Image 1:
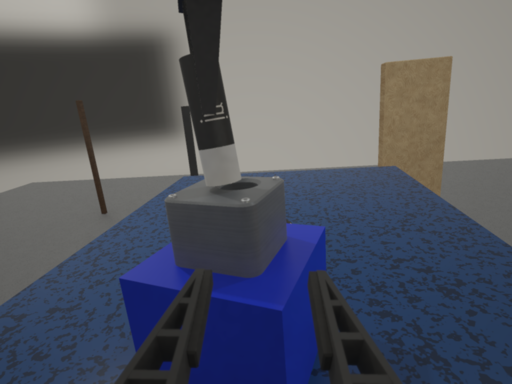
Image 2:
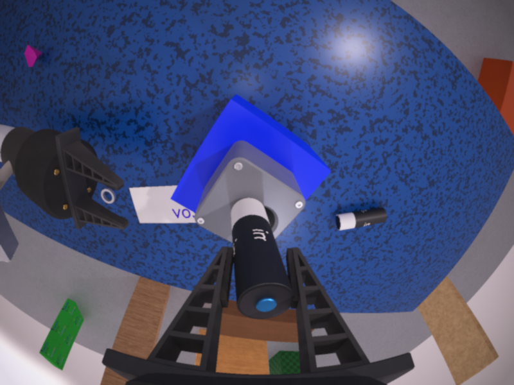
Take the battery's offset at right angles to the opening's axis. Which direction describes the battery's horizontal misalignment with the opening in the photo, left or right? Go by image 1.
Left

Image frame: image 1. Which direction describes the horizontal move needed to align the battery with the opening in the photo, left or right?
Right

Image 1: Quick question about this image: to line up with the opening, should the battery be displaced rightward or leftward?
It should be displaced rightward.

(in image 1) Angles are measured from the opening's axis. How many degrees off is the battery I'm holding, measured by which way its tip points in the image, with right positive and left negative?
5.2°

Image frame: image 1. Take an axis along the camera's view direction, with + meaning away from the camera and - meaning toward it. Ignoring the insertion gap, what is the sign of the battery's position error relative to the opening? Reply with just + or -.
-

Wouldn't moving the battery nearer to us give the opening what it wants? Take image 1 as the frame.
No

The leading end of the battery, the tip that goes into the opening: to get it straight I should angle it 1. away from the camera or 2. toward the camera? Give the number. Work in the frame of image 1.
1
